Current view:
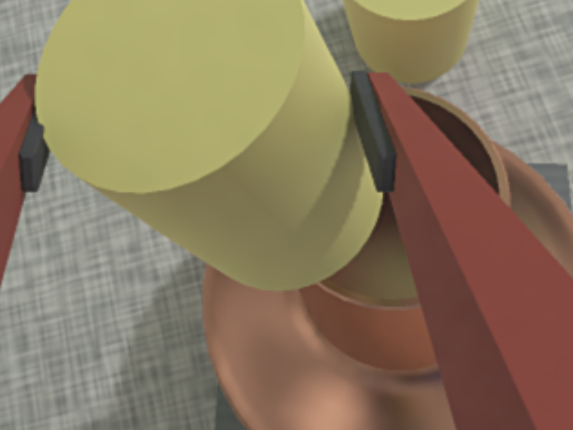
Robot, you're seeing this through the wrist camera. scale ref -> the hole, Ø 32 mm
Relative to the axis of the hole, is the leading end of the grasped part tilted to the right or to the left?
Right
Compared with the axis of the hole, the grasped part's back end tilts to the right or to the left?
Left
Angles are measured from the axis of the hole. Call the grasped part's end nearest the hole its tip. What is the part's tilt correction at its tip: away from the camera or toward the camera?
The tip needs 4° away from the camera.
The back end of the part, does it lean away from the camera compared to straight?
Yes
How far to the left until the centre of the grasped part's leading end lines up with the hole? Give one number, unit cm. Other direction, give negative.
-1.46
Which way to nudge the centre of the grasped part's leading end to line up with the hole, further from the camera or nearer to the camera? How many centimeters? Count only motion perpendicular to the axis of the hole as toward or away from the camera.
Further, 0.03 cm
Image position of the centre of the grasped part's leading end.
[284, 191]
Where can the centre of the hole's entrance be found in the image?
[386, 189]
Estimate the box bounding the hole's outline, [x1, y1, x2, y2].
[279, 93, 499, 298]
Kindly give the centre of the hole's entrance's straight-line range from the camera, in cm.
15.0 cm
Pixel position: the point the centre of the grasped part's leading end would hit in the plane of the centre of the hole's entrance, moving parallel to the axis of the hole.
[289, 208]
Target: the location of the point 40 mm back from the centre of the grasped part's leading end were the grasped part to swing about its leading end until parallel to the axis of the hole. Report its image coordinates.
[242, 62]
